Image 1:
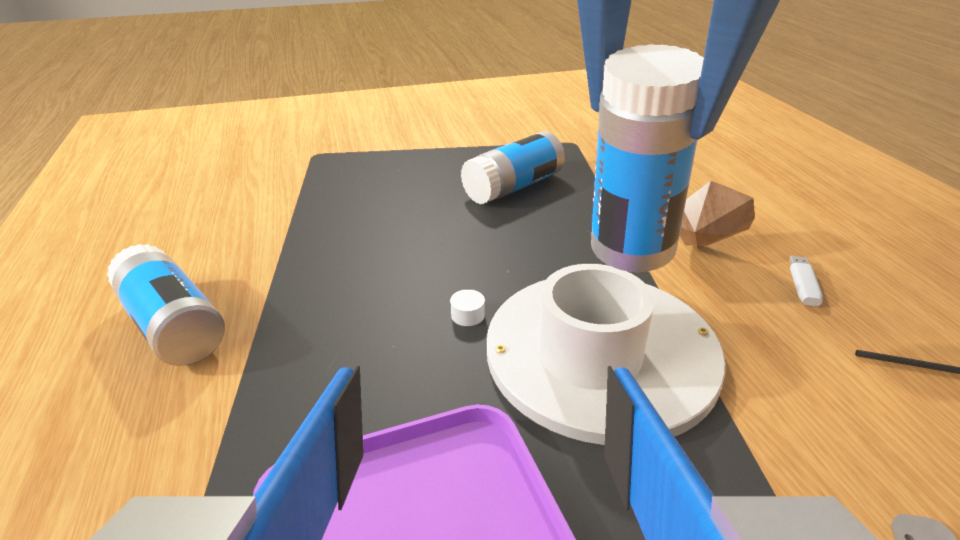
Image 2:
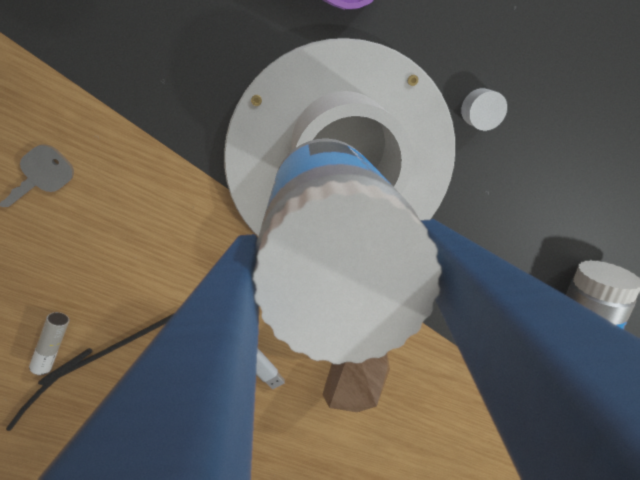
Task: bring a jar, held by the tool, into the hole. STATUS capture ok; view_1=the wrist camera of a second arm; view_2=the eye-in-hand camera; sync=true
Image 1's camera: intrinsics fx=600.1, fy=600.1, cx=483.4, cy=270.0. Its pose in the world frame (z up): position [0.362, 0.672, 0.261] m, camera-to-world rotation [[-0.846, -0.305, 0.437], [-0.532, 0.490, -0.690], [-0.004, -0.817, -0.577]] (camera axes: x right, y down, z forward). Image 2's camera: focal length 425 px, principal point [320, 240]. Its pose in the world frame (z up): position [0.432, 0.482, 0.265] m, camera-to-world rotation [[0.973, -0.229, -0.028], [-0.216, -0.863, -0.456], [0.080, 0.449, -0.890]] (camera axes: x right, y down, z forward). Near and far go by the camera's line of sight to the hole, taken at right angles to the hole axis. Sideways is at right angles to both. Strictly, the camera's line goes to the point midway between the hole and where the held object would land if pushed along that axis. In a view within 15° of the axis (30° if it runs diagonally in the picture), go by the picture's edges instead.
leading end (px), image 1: [633, 247]
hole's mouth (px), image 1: [597, 295]
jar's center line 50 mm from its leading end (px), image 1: [643, 161]
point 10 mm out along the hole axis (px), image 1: [599, 281]
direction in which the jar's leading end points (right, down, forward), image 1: [0.07, 0.74, 0.67]
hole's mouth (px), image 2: [353, 166]
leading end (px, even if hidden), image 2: [324, 188]
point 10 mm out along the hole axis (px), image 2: [356, 172]
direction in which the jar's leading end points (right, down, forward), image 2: [-0.04, -0.33, 0.94]
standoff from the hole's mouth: 43.0 mm
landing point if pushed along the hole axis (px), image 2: [316, 159]
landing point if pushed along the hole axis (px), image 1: [622, 313]
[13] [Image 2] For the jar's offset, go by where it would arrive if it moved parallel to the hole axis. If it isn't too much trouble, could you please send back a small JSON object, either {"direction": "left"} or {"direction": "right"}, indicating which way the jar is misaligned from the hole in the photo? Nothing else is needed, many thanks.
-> {"direction": "left"}
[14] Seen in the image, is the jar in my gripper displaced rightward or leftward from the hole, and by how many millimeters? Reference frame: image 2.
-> Leftward, 16.4 mm
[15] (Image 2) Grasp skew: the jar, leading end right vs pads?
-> yes
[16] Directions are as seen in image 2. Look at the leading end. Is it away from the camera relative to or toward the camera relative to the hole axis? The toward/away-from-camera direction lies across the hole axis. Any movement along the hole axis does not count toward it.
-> toward
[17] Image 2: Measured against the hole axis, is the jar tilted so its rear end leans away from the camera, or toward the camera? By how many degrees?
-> toward, 8°
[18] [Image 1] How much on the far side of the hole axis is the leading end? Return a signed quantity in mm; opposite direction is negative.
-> -12.8
